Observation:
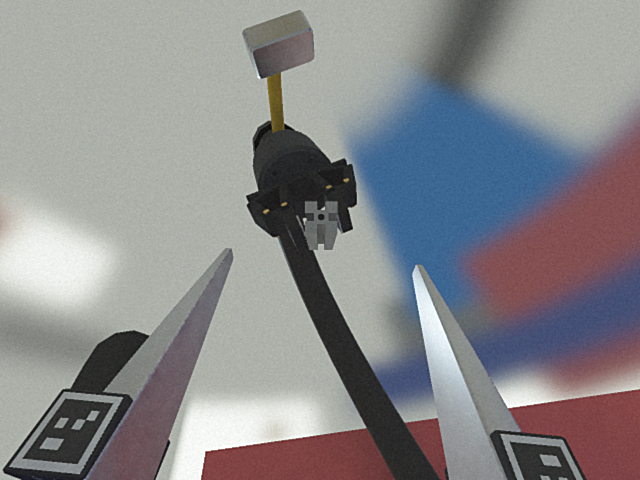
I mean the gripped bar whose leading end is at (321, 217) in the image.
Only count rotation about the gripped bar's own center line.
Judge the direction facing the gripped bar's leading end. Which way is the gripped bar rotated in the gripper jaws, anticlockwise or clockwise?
clockwise
